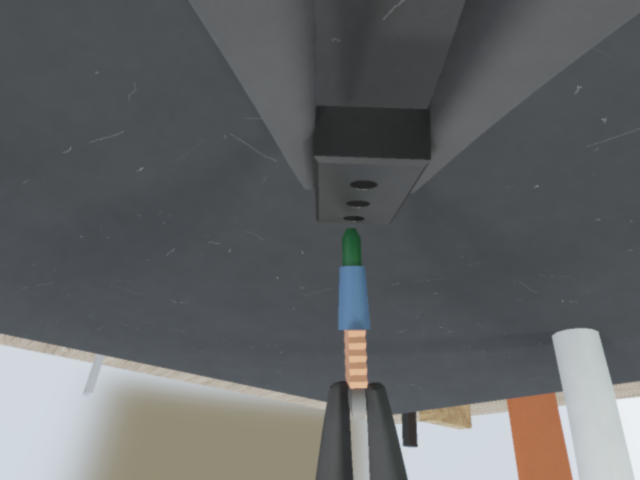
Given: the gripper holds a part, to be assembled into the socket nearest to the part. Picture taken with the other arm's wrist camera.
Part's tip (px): (351, 228)
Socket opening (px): (354, 218)
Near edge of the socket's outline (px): (354, 215)
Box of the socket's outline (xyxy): [343, 215, 364, 221]
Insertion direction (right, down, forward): [0.04, -0.98, 0.21]
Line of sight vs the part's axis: 80°
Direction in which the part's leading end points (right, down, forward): [-0.02, -0.99, 0.15]
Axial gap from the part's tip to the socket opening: 5 mm
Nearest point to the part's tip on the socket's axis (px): (353, 230)
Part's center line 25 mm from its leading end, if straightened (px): (349, 288)
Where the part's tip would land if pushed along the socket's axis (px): (351, 217)
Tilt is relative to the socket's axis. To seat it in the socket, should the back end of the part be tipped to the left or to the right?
left
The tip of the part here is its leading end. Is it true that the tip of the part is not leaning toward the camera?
No
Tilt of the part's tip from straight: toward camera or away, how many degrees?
Toward, 4°
